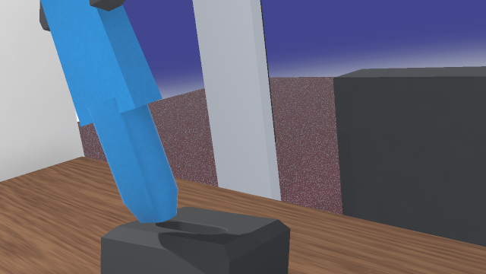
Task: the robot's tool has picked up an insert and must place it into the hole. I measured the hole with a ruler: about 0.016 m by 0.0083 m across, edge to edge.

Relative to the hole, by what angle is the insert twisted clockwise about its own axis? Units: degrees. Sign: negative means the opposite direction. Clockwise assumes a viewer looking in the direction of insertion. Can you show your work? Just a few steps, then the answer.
Across its leading end, its midline runs from [150, 222] to [166, 214]
Matched to the hole, that would run from [152, 222] to [163, 214]
So it's rolled about 19° clockwise
Answer: 19
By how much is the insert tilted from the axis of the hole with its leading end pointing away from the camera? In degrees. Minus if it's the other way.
2
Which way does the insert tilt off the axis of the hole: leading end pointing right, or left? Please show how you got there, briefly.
Leading end at [158, 218]
30 mm back along its center line: [103, 71]
If it were straight, that would be at [162, 63]
The difference has a component of 58.0 px left
At about 5.31 px/mm, that's 58.0 / 5.31 = 10.9 mm
Its back end leans asin(10.9 / 30) = 21° that way, so its leading end points right
Answer: right
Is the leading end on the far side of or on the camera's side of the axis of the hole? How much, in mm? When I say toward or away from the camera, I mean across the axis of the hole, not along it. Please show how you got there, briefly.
Leading end at [158, 218], hole at [191, 226]
Gap along the axis ≈ 3.9 mm
Pushed straight in, it lands at [157, 237]
Its miss has a component of 11.9 px towards the camera
Scale that way ≈ 1.14 px/mm
Offset = 11.9 / 1.14 = 10.4 mm
Answer: camera's side, 10.4 mm
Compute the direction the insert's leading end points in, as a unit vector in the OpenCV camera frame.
[0.33, 0.93, 0.15]
